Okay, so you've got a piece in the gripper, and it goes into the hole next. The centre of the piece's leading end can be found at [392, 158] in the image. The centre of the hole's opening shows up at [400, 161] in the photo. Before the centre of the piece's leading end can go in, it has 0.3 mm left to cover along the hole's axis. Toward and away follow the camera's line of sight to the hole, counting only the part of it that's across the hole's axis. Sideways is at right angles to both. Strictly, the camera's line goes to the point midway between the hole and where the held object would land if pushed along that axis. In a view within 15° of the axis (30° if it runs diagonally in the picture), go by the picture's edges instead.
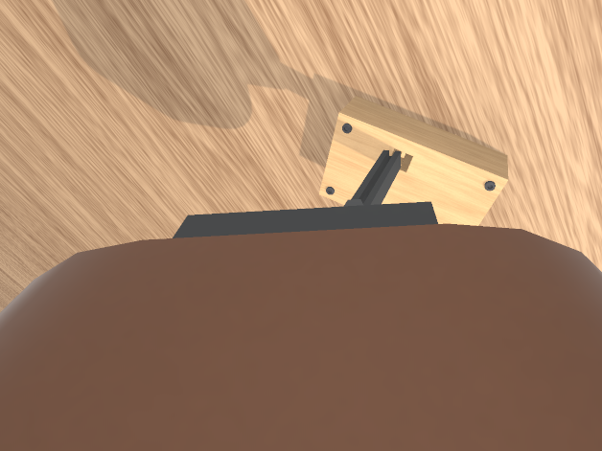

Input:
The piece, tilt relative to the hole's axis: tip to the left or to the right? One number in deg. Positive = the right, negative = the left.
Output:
1
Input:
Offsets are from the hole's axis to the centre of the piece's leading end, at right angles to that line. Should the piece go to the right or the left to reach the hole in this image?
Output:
The right
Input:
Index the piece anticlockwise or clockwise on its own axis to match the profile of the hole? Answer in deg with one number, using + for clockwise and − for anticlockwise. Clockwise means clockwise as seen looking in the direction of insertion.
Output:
19
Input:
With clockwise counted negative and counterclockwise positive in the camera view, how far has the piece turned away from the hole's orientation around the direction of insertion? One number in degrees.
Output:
+19°
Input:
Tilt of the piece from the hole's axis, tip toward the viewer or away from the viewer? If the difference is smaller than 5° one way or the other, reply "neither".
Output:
neither
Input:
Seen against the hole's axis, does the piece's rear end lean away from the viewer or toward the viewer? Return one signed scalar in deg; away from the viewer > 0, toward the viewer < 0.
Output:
1
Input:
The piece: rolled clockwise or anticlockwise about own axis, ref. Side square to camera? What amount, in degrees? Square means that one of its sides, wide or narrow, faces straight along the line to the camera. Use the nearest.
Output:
28° anticlockwise
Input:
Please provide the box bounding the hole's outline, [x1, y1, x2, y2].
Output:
[388, 149, 412, 171]
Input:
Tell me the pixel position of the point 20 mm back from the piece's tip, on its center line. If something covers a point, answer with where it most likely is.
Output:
[379, 179]
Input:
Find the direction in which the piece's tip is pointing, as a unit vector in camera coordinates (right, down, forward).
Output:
[0.33, -0.56, 0.76]
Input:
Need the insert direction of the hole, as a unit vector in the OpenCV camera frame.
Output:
[0.30, -0.57, 0.77]
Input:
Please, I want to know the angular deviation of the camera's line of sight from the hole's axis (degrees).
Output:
28
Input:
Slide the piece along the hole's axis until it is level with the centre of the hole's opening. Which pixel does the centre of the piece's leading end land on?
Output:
[392, 158]
